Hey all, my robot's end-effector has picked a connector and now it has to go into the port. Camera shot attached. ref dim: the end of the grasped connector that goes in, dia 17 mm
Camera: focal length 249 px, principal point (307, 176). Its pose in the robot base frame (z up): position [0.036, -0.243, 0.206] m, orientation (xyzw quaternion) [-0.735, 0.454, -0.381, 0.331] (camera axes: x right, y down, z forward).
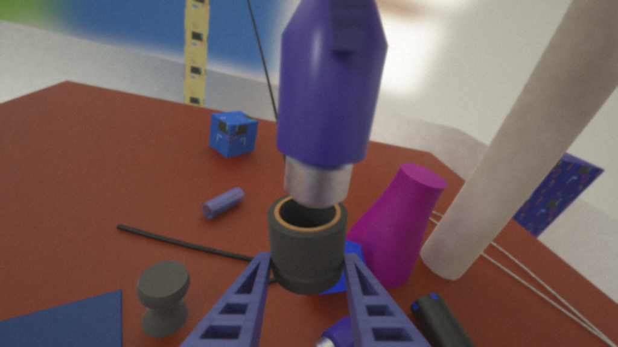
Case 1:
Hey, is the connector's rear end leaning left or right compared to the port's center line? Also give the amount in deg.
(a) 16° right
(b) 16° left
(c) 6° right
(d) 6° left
c

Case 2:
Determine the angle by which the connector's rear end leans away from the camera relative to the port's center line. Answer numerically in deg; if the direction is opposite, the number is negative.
1

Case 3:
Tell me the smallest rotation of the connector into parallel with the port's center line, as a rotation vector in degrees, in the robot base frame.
[-5, -3, 1]

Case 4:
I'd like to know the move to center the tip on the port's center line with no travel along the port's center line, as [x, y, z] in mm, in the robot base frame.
[3.8, 3.1, -0.9]

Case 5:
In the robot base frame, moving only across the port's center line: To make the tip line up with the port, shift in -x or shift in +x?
+x

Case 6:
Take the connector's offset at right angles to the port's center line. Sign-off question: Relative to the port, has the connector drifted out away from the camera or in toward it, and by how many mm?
In toward the camera, 5 mm

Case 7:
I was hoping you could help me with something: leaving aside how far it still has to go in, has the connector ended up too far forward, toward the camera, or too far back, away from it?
forward

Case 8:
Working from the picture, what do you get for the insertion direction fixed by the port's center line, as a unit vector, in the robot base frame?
[0.00, -0.27, -0.96]
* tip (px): (314, 196)
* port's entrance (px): (307, 210)
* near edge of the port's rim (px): (307, 228)
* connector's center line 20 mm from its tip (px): (323, 124)
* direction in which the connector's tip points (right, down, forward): [-0.10, 0.90, 0.42]
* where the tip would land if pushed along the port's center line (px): (314, 219)
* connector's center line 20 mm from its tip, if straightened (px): (316, 124)
